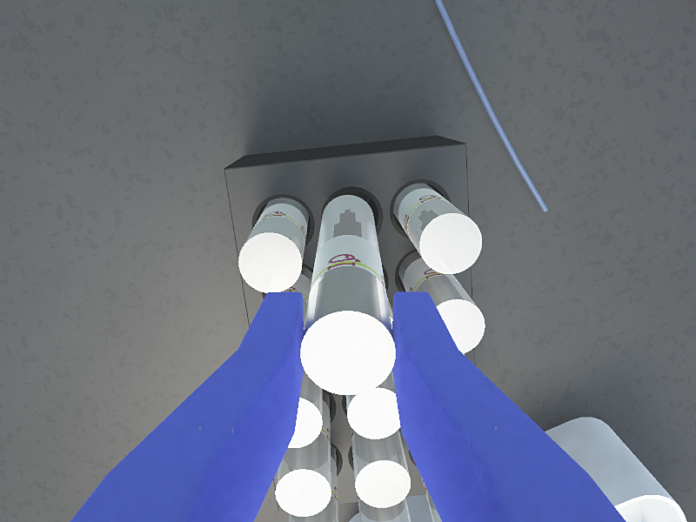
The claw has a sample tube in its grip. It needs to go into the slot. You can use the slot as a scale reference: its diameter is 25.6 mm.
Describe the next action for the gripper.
Tilt the sample tube's rear end 2° right and 4° up in the image, pivoting on its tip. Move the sample tube 3 mm right and 3 mm down in the image. Then push it straight in.
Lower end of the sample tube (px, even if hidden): (348,219)
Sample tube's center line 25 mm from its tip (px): (348,236)
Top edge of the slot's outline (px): (352,190)
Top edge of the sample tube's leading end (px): (348,196)
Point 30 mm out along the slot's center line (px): (355,231)
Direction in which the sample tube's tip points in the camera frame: [0.00, -0.34, 0.94]
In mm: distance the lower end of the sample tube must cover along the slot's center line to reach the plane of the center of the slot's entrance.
Can't tell exactly when looking along the axis: roughly 12 to 39 mm. A side view would help.
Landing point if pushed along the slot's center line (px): (346,211)
